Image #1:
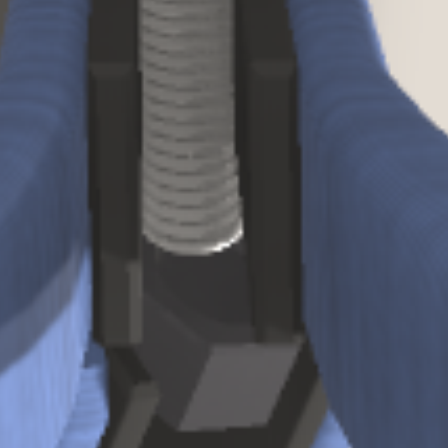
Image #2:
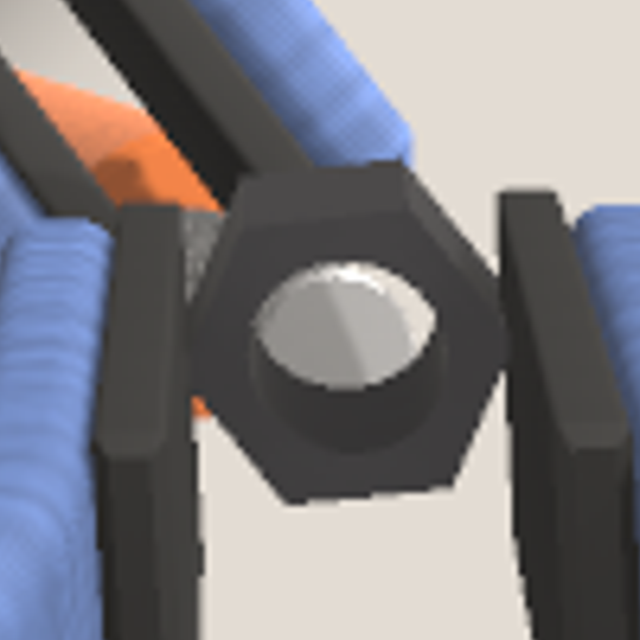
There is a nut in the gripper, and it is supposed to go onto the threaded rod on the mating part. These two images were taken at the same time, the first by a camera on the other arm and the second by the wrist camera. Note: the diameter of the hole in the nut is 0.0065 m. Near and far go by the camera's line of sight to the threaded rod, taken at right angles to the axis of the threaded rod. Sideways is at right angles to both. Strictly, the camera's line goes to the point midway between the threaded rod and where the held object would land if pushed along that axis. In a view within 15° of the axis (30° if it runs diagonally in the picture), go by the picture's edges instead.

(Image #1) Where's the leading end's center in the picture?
[213, 277]

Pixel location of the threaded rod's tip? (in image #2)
[338, 355]

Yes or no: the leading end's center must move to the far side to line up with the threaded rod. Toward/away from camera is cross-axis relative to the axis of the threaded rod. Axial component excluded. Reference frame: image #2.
Yes

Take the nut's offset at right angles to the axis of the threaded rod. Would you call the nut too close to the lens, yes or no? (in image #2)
Yes

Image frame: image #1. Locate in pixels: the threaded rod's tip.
[191, 223]

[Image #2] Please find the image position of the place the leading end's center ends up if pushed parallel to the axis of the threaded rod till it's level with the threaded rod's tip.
[326, 289]

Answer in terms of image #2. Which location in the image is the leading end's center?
[341, 297]

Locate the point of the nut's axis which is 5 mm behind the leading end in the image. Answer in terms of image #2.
[347, 357]

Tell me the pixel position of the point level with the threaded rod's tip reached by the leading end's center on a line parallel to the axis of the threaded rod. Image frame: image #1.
[212, 246]

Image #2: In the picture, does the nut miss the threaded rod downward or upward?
It misses upward in the picture.

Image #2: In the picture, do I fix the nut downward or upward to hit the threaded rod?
Fix it downward in the picture.

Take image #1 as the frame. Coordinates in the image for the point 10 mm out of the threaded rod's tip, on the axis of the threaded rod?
[195, 388]

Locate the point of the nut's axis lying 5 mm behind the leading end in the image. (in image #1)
[181, 353]

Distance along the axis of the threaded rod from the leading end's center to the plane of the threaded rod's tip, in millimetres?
1.9 mm

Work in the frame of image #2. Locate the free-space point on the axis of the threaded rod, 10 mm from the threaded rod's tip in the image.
[431, 406]

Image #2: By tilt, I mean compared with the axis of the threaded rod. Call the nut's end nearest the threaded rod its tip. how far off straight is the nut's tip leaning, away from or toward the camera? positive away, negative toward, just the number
+7°

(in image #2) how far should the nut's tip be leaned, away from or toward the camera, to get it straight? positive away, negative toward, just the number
-7°

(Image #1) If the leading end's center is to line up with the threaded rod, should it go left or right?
Left

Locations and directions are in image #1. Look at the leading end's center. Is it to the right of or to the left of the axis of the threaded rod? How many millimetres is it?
Right, 1.1 mm

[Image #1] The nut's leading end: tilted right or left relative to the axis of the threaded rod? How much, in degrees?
Right, 21°

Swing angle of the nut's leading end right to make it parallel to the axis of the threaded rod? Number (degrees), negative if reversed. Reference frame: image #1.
-21
